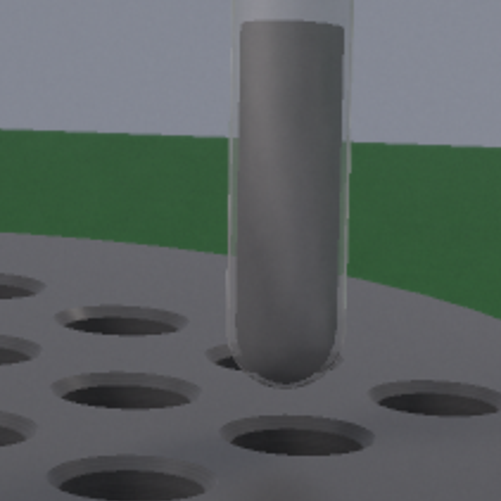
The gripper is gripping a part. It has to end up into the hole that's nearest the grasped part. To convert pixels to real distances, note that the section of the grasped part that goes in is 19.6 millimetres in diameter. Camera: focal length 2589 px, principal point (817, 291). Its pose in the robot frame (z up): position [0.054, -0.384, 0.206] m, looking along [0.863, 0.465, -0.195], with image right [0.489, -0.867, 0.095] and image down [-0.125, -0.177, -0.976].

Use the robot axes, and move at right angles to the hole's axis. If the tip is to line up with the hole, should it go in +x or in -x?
+x
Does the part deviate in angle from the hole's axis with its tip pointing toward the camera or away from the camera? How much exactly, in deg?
away, 1°
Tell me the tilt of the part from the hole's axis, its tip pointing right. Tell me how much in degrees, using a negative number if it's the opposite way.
2
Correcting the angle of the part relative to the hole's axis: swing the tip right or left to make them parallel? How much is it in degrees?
left, 2°
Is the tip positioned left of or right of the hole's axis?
left
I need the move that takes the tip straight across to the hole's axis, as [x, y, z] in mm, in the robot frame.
[1.7, -1.9, 0.0]
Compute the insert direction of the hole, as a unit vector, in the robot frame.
[0.00, 0.00, -1.00]
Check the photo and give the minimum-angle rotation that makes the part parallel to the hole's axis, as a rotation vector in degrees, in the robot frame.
[1, 2, 0]
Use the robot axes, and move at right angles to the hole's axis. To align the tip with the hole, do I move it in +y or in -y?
-y
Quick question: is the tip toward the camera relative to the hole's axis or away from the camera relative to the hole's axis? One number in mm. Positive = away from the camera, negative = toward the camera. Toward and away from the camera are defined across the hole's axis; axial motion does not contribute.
-0.1
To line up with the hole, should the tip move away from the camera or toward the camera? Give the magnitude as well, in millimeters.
away, 0.1 mm
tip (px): (285, 386)
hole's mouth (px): (297, 434)
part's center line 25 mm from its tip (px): (288, 241)
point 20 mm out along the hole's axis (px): (304, 320)
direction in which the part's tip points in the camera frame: [-0.06, 0.97, 0.21]
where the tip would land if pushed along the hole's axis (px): (282, 434)
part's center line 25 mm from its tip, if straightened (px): (293, 241)
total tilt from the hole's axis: 2°
